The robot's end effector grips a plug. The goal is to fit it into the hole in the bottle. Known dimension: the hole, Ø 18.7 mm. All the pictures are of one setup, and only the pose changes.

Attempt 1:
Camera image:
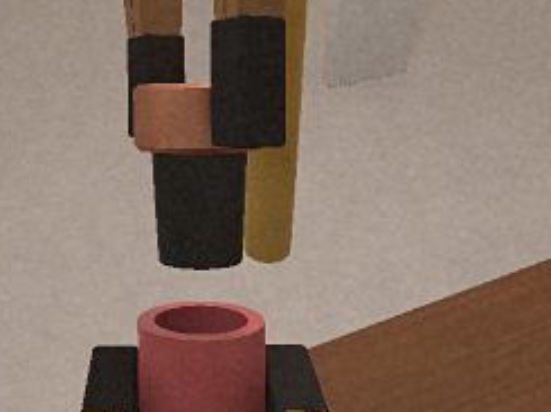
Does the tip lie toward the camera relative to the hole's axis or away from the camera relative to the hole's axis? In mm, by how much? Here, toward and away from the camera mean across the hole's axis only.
0.0 mm
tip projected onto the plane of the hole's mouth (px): [200, 319]

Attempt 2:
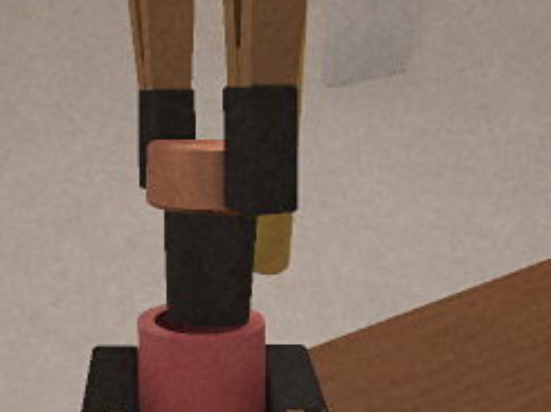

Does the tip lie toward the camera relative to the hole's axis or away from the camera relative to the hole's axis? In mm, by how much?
away, 1.5 mm
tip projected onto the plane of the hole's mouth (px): [208, 316]

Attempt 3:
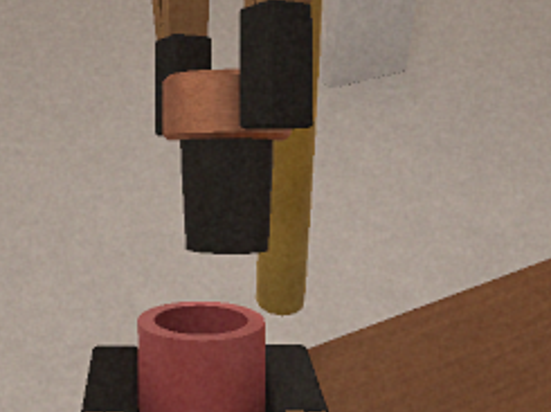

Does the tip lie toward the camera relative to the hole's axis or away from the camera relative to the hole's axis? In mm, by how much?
away, 2.4 mm
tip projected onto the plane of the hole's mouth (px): [227, 315]

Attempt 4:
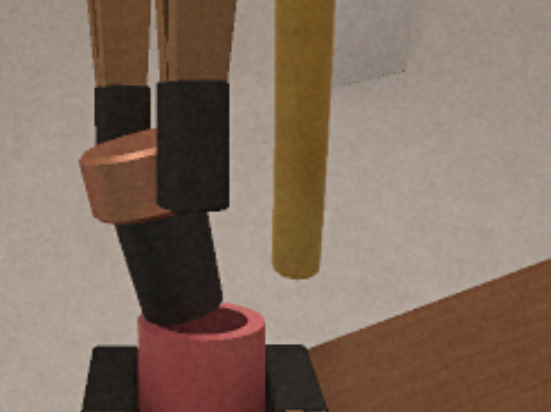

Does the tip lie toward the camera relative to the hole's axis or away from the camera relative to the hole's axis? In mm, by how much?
away, 1.7 mm
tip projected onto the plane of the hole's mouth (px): [183, 316]

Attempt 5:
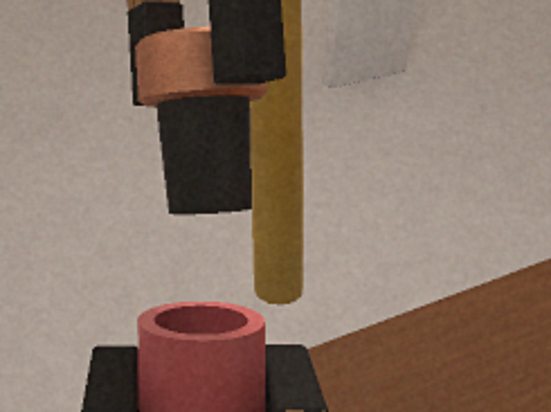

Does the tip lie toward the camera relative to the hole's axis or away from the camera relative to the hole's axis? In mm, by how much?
away, 1.2 mm
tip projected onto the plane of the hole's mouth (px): [211, 317]

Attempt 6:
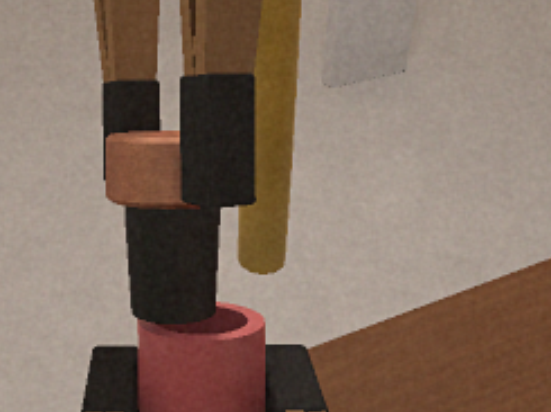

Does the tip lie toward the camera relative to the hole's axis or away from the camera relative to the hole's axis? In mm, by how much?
toward, 2.2 mm
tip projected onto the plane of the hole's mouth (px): [173, 322]

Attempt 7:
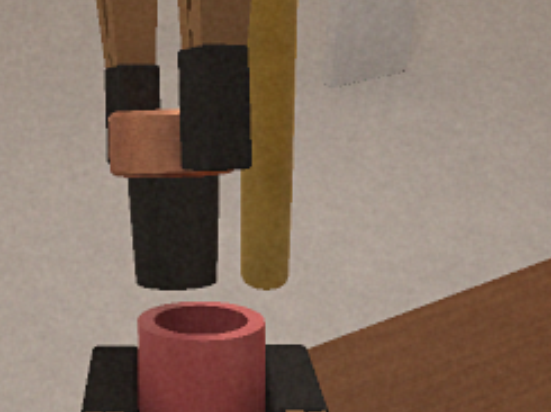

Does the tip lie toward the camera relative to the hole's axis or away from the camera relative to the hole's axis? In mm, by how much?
away, 3.7 mm
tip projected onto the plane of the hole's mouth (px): [176, 313]

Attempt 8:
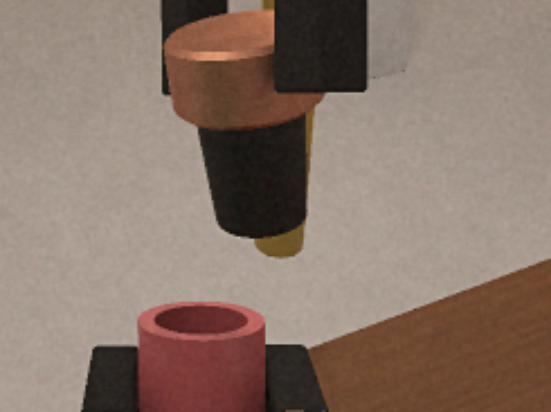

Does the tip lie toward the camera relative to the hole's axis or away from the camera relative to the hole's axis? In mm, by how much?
toward, 9.9 mm
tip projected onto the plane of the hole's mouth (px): [261, 337]
